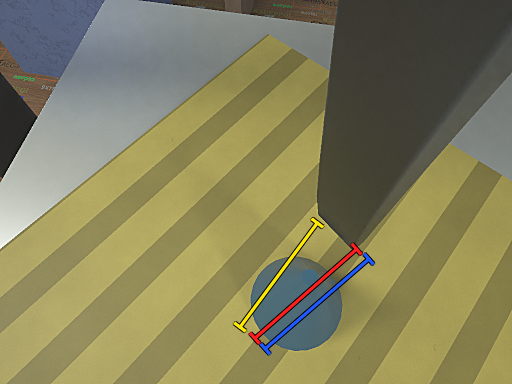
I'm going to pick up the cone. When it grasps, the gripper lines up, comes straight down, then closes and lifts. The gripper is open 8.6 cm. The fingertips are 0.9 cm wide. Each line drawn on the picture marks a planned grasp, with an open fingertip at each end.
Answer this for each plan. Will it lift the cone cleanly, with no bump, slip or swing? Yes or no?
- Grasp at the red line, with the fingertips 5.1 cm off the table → Yes
